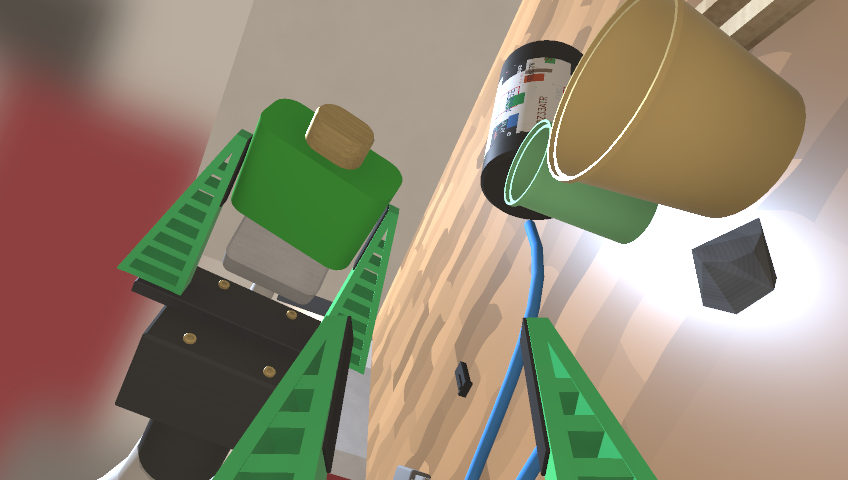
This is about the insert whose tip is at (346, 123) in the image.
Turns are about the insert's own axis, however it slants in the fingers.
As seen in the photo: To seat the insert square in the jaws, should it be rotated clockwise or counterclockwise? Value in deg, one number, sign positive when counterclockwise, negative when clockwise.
10
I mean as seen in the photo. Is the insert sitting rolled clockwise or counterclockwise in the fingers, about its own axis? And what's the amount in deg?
10° clockwise
